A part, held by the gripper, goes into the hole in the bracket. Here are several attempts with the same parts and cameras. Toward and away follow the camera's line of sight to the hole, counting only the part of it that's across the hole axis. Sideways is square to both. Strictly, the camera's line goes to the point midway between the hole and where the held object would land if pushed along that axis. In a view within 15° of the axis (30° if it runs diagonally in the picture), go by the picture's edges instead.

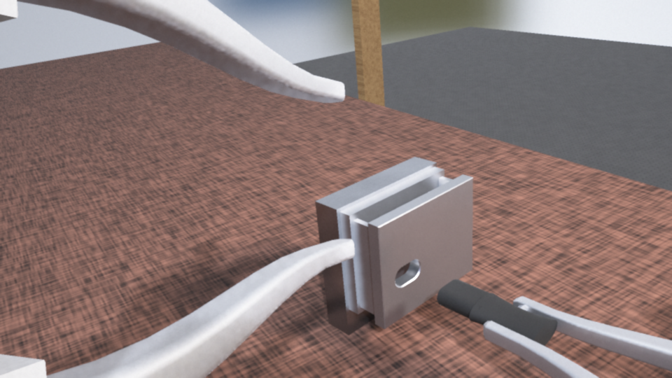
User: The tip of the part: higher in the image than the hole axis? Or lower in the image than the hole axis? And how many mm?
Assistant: 0.0 mm
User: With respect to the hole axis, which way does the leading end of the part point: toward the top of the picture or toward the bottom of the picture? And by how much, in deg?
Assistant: 0 degrees
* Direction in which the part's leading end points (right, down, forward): [-0.67, -0.24, 0.70]

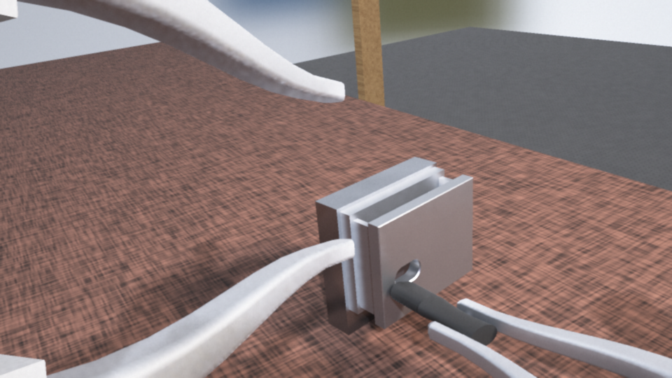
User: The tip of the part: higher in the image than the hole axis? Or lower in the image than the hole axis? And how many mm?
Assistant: Lower, 8.7 mm
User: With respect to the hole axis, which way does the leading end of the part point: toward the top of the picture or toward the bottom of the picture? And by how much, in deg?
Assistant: Up, 3 degrees
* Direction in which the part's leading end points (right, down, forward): [-0.64, -0.28, 0.72]

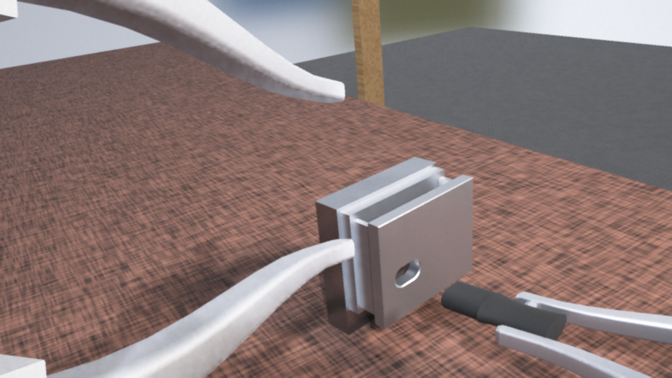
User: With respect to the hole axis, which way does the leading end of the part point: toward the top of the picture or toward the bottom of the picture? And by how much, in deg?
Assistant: Down, 5 degrees
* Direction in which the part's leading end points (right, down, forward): [-0.71, -0.17, 0.68]

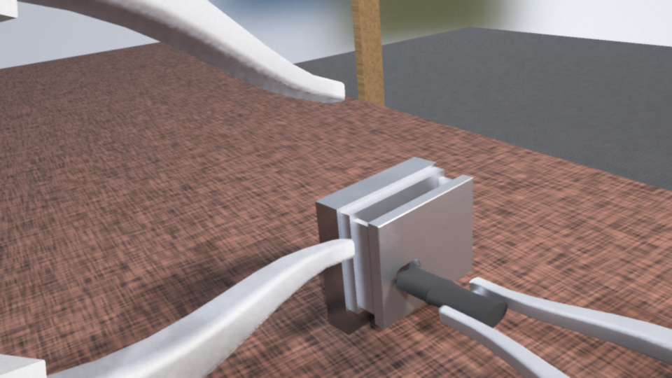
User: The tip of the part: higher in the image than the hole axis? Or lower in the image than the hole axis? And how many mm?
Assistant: Lower, 2.1 mm
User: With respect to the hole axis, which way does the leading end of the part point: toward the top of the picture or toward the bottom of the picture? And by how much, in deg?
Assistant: Down, 1 degree
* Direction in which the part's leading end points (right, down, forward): [-0.70, -0.24, 0.68]

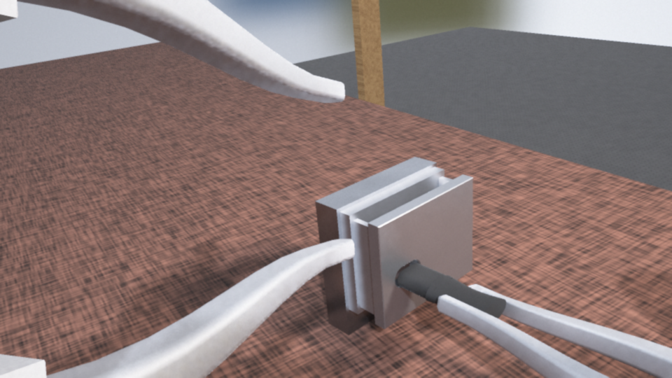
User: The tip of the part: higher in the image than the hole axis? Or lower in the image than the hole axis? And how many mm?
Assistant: Lower, 0.4 mm
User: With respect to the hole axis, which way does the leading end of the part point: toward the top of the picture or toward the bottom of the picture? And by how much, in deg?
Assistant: 0 degrees
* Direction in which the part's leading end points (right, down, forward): [-0.67, -0.24, 0.70]

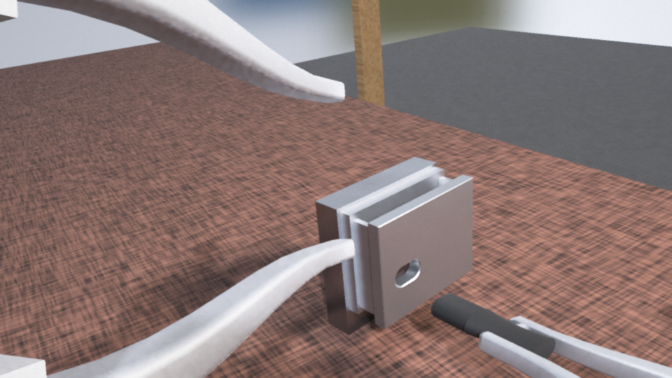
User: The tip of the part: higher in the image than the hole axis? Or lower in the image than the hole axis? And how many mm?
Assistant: Lower, 6.5 mm
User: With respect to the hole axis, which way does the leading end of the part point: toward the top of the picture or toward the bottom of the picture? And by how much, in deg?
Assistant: 0 degrees
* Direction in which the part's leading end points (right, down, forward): [-0.67, -0.24, 0.70]

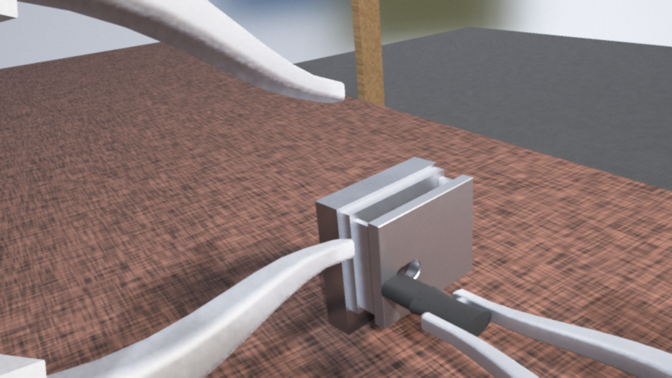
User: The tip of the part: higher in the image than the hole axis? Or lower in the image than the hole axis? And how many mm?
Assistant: Lower, 8.3 mm
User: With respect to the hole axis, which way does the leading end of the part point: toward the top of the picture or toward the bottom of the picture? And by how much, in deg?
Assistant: 0 degrees
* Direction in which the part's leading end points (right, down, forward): [-0.67, -0.24, 0.70]

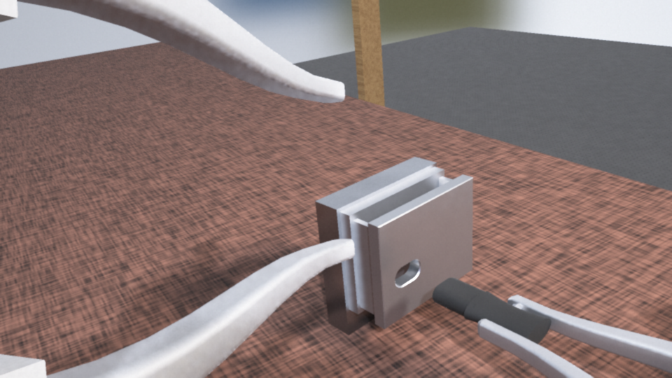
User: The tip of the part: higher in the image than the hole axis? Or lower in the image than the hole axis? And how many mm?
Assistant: 0.0 mm
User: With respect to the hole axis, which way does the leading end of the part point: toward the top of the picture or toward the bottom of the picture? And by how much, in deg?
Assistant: Up, 1 degree
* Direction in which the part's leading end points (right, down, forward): [-0.67, -0.25, 0.70]
